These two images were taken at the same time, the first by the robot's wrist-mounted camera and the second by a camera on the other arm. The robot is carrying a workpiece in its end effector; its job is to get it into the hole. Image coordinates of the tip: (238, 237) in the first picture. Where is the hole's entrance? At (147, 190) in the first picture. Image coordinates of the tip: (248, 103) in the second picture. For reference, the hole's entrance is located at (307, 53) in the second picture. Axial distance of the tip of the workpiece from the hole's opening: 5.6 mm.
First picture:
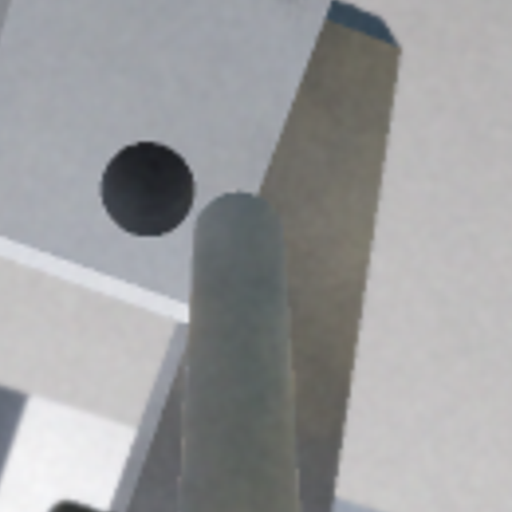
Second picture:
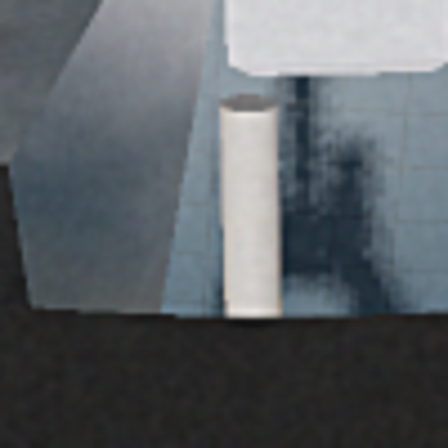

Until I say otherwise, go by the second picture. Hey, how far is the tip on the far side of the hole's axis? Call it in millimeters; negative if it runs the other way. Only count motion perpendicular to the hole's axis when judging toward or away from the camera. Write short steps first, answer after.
The second picture: tip at (248, 103), hole at (307, 53)
The first picture: tip at (238, 237), hole at (147, 190)
Let g be the gap along the axis, d the offset away from the second picture's camera, and s the offset to the right in the second picture
s ≈ -5.9 mm
In the second picture it looks 4.9 mm out along the axis: 0.94 g - 0.33 d - 0.01 s = 4.9
In the first picture it looks 1.6 mm out along the axis: 0.27 g - 0.94 d - 0.21 s = 1.6
Solving: g = 5.6 mm, d = 1.2 mm
=> 1.2

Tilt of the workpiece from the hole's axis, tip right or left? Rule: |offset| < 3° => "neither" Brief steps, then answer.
Tip at (248, 103)
20 mm back along its center line: (252, 280)
If it were straight, that would be at (258, 276)
The difference has a component of 6.2 px left
At about 10.04 px/mm, that's 6.2 / 10.04 = 0.6 mm
Its rear end leans asin(0.6 / 20) = 2° that way, so its tip points right
=> neither

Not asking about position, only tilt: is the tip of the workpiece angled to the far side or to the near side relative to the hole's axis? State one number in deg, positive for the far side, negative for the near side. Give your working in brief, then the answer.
Tip at (248, 103)
20 mm back along its center line: (252, 280)
If it were straight, that would be at (258, 276)
The difference has a component of 3.4 px to the near side
At about 4.48 px/mm, that's 3.4 / 4.48 = 0.8 mm
Its rear end leans asin(0.8 / 20) = 2° that way, so its tip points to the far side
=> 2
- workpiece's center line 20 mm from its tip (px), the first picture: (239, 366)
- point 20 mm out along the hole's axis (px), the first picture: (129, 289)
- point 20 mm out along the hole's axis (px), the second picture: (315, 233)
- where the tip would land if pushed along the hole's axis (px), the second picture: (246, 51)
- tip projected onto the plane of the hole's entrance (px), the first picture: (239, 211)
